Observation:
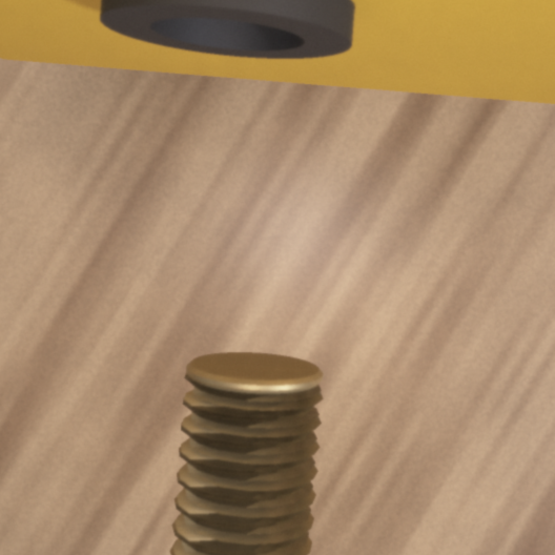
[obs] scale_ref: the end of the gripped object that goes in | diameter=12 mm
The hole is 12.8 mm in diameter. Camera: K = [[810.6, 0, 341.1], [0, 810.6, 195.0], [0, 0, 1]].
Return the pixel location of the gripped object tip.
x=255, y=365
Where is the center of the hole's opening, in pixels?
x=228, y=35
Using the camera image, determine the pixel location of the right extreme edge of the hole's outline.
x=304, y=43
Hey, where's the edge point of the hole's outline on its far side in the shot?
x=229, y=48
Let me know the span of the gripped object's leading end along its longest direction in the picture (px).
136 px
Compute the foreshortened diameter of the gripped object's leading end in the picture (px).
29 px
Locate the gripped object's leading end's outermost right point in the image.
x=323, y=368
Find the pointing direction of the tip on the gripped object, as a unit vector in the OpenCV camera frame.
[0.08, -1.00, 0.00]
